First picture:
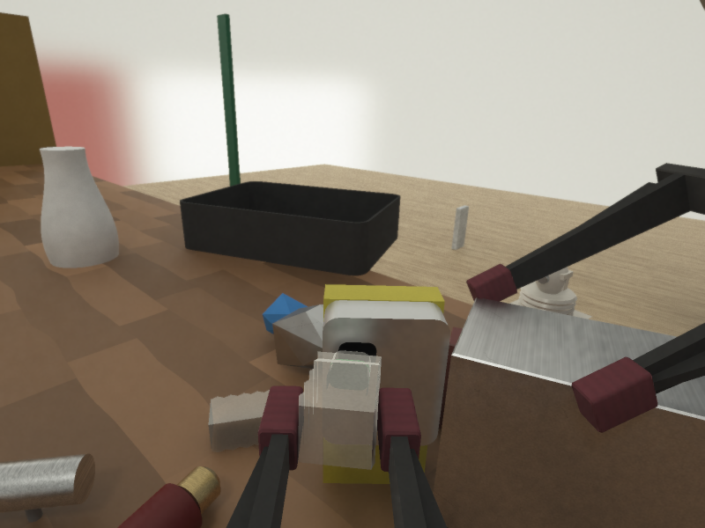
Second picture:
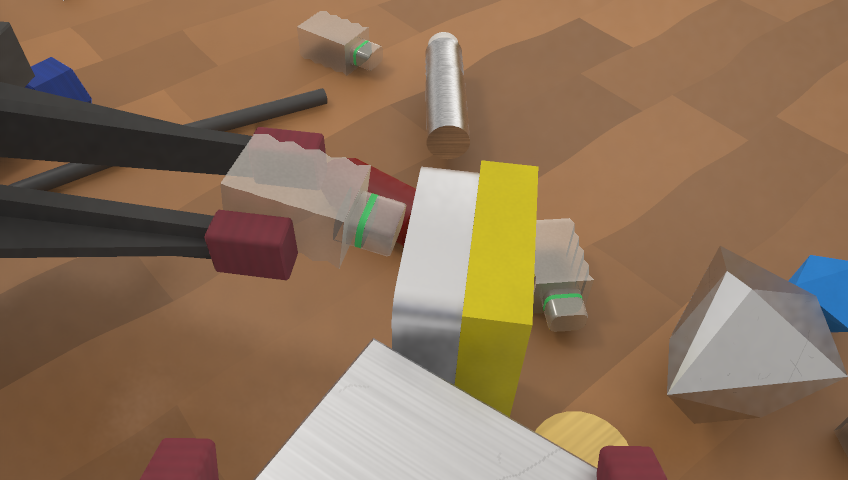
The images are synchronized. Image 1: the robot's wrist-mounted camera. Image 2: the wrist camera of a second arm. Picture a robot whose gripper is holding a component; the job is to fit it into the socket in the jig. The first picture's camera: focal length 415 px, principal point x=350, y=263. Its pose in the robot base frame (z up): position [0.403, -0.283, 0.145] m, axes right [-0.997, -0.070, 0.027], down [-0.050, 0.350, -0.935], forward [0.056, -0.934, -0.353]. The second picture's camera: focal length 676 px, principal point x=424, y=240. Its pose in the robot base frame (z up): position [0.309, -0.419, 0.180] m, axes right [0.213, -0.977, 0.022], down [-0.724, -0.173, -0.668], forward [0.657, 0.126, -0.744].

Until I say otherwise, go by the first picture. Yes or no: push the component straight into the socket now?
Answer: No. Tilt the component's tail end 6 degrees right and 8 degrees away from the camera, pivoting on its leading end. Shift the component 1.8 mm right and 0.6 mm toward the camera. Then push it straight in.
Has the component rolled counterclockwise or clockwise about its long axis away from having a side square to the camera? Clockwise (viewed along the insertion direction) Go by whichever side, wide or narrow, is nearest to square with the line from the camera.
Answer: Counterclockwise
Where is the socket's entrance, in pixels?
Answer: x=357, y=354
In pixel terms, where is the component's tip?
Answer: x=351, y=363
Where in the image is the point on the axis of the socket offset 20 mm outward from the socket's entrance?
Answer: x=359, y=394
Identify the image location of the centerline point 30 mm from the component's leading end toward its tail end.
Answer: x=339, y=418
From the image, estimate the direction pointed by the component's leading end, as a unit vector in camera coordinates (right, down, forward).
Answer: [0.11, -0.21, 0.97]
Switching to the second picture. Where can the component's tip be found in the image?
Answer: x=398, y=230
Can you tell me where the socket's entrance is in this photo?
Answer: x=414, y=236
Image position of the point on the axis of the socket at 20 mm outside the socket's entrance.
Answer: x=325, y=225
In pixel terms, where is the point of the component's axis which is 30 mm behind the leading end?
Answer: x=271, y=191
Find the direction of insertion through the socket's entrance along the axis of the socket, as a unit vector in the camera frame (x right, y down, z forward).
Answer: [0.99, 0.12, -0.08]
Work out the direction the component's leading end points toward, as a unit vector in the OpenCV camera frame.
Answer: [0.95, 0.29, -0.05]
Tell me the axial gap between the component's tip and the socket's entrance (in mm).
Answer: 4.0 mm
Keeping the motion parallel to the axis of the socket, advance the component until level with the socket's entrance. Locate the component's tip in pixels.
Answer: x=415, y=232
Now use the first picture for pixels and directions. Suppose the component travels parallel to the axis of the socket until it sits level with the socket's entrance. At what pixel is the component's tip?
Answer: x=351, y=356
